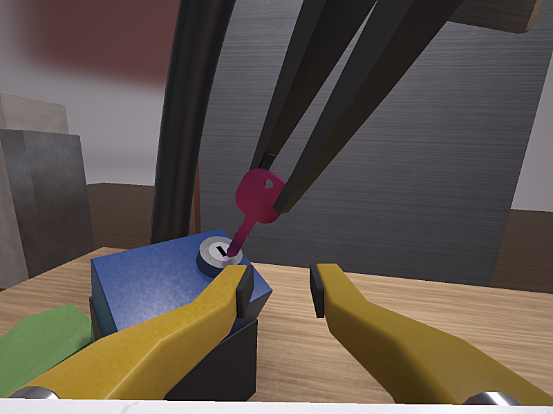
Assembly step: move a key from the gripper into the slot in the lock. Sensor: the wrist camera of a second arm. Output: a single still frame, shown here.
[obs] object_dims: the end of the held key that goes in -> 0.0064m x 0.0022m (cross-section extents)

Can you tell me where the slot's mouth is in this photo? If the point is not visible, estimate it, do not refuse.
x=221, y=251
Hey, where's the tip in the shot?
x=228, y=255
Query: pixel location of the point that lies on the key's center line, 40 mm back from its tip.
x=266, y=187
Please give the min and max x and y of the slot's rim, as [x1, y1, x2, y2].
[215, 245, 227, 256]
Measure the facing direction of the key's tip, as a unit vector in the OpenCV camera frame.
[-0.48, 0.79, 0.38]
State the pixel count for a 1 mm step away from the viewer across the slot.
1.5
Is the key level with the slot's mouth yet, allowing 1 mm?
Yes
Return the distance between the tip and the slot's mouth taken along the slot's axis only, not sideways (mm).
0.4 mm
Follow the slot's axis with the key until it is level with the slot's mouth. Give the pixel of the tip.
x=228, y=256
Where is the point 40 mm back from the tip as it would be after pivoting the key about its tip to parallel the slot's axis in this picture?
x=256, y=187
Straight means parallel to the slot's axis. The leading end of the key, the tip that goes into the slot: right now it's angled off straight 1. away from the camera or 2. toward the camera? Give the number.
2
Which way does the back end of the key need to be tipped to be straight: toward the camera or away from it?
The back end needs to be tipped toward the camera.
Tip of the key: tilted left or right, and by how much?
Left by 6.4°
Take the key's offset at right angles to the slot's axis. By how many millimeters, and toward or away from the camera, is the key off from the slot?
1.6 mm toward the camera.
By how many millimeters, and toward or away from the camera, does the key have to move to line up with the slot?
1.6 mm away from the camera.
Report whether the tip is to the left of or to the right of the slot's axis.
Right
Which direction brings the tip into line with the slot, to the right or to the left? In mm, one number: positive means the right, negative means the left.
-4.0
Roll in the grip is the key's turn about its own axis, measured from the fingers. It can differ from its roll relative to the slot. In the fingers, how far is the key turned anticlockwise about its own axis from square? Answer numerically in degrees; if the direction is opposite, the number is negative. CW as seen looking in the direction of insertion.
28.0
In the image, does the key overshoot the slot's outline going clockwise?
No.
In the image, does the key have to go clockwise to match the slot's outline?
Yes.
